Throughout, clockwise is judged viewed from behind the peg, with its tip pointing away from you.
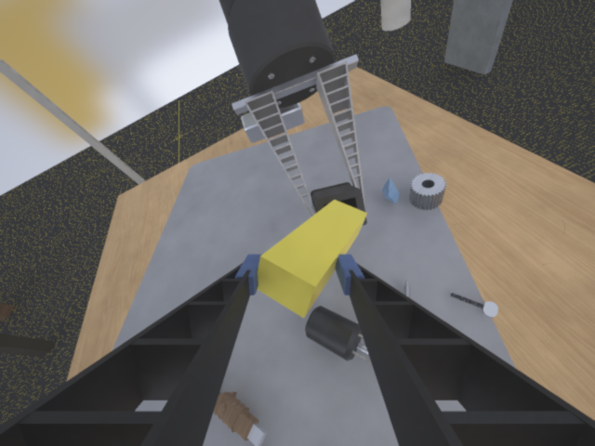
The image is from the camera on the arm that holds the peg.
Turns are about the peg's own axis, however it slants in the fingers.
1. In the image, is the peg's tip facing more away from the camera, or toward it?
away
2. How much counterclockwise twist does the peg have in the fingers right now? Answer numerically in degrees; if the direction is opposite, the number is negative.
-15
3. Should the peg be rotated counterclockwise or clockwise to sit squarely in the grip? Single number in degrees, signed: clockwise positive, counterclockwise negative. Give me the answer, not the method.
-15
